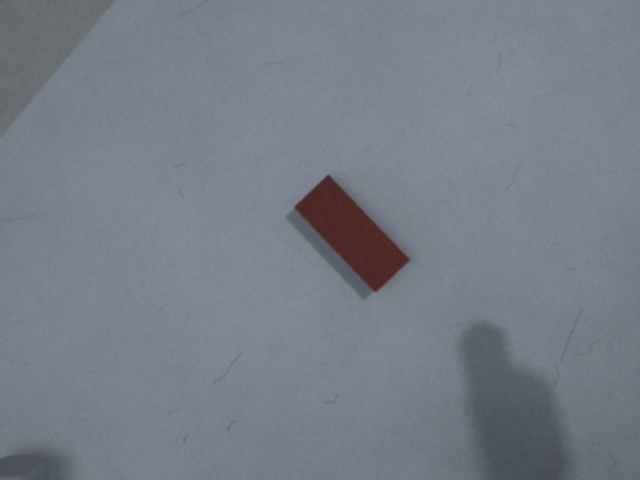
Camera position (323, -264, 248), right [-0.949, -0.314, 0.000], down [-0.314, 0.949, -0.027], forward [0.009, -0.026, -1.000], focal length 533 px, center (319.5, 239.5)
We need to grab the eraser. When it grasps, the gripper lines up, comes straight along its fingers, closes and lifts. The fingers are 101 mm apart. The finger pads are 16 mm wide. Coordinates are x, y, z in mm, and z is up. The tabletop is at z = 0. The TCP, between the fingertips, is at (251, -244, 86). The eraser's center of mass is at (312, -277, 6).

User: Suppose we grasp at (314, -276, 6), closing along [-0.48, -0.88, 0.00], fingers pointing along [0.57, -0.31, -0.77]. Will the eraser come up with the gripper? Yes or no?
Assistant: Yes
